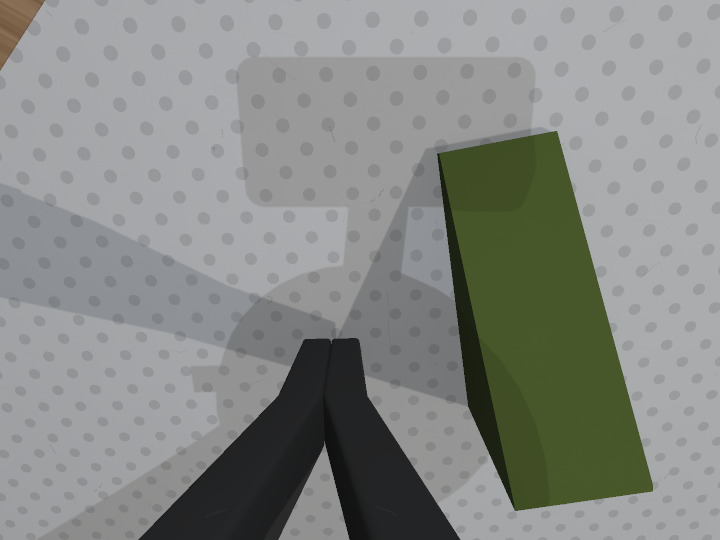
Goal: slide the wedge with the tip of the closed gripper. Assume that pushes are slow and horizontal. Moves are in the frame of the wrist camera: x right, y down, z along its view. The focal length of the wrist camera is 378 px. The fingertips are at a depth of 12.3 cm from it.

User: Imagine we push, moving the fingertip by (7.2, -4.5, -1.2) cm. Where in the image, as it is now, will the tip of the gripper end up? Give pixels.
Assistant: (576, 218)

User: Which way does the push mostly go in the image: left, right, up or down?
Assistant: right

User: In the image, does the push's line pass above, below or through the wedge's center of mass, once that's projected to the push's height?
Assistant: Above it

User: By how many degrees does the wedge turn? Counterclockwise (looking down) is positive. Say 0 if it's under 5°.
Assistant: -49

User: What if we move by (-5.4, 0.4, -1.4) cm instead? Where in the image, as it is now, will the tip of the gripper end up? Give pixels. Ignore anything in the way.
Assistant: (142, 387)
